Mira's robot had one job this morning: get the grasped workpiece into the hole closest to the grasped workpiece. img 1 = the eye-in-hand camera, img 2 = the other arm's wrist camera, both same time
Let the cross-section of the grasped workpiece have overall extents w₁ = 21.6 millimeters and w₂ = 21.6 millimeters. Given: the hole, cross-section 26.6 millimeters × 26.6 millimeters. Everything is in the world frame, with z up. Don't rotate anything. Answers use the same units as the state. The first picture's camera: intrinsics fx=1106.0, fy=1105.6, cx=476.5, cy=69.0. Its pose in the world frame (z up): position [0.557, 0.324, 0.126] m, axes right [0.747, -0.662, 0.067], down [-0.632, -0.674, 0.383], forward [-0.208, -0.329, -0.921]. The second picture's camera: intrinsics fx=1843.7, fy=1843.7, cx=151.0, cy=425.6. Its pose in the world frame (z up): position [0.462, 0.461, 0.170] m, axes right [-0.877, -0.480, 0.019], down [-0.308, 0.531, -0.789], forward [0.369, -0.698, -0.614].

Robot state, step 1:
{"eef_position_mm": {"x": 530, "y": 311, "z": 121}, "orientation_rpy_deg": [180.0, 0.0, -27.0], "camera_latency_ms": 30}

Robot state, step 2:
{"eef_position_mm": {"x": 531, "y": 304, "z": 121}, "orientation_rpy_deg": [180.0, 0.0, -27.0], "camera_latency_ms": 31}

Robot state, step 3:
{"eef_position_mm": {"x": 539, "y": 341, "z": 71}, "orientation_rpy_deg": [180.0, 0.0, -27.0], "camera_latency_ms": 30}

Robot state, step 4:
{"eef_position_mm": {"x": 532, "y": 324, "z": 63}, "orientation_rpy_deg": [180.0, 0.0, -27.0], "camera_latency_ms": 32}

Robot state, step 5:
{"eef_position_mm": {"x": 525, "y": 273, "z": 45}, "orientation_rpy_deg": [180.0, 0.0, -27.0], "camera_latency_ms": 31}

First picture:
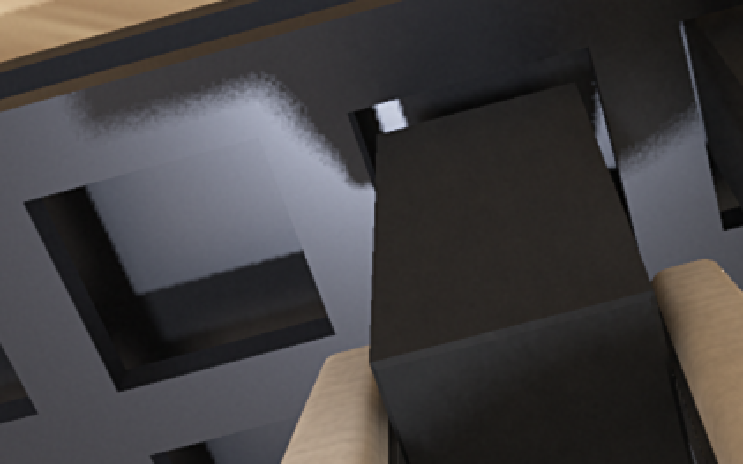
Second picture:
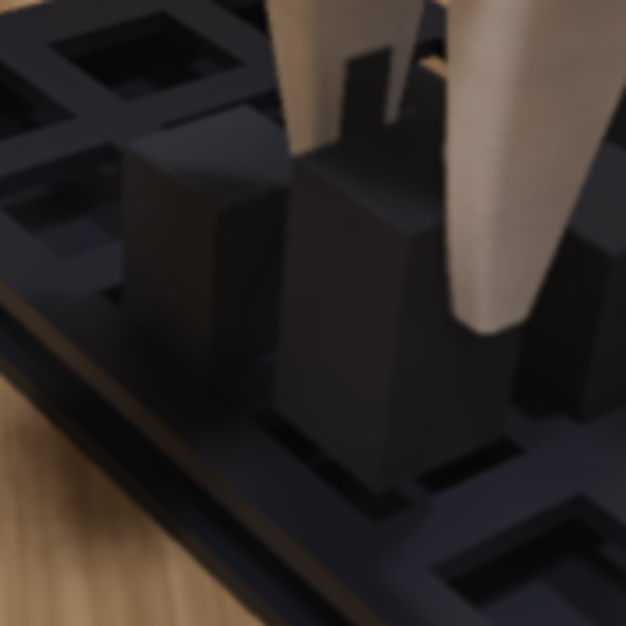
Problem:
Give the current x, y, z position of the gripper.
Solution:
{"x": 525, "y": 273, "z": 45}
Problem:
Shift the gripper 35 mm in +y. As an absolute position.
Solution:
{"x": 525, "y": 308, "z": 45}
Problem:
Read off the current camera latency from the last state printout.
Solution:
31 ms
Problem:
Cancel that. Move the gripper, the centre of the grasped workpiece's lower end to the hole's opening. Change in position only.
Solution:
{"x": 0, "y": 0, "z": -2}
